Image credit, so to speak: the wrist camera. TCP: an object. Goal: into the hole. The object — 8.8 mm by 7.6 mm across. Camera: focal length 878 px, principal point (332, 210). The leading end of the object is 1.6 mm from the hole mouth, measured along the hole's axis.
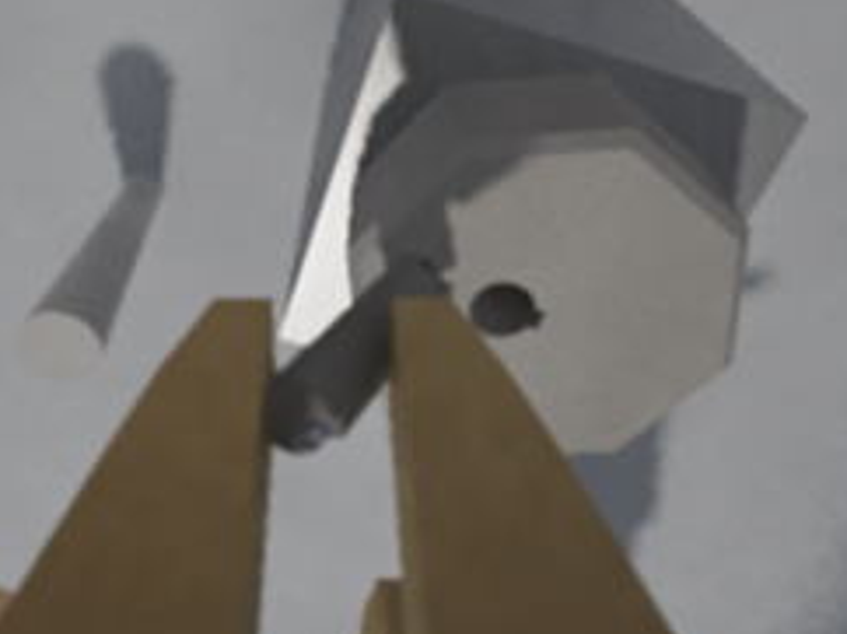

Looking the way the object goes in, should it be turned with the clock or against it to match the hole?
With it

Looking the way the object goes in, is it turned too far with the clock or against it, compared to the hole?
Against it

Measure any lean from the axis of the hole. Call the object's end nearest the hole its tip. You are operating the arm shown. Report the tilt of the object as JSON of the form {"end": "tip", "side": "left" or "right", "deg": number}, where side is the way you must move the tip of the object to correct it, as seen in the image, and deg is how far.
{"end": "tip", "side": "left", "deg": 17}

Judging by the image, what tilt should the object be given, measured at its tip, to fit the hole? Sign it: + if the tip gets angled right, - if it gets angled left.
-17°

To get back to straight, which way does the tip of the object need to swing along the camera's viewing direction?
Toward the camera

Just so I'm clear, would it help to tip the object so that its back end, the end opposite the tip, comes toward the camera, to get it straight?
No

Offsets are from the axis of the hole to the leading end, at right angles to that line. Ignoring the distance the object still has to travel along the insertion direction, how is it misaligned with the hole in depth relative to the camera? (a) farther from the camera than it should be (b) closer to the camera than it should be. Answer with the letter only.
b

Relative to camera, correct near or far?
Far

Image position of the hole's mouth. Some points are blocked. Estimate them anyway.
(502, 310)

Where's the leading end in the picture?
(415, 282)

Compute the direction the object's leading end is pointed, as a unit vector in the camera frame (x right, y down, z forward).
[0.38, -0.25, 0.89]

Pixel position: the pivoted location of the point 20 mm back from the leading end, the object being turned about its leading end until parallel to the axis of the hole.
(420, 383)

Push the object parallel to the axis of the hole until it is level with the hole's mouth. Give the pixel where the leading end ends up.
(414, 275)

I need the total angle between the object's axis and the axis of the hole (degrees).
23

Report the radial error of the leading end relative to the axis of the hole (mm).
12.7
